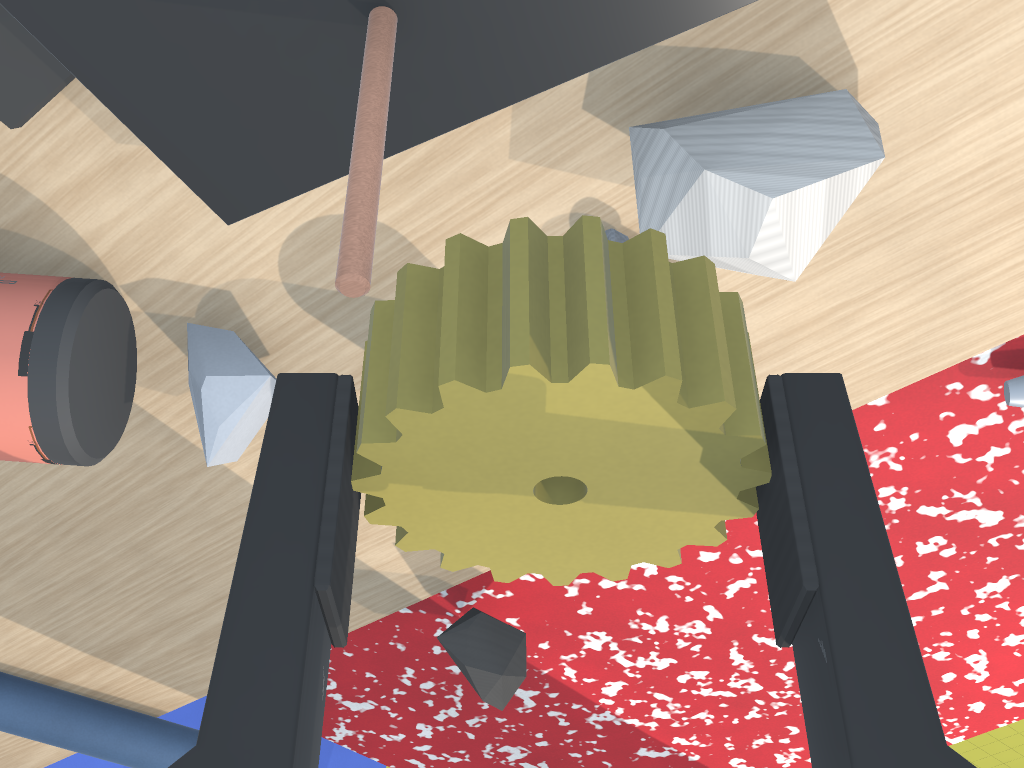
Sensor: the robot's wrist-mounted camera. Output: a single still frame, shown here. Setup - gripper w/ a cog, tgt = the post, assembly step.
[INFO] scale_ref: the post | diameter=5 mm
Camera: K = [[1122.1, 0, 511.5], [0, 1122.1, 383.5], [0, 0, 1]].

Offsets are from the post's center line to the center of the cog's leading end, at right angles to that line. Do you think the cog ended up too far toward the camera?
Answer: Yes
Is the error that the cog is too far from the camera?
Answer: No
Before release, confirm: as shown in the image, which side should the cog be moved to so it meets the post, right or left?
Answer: Left
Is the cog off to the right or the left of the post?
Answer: It's off to the right.
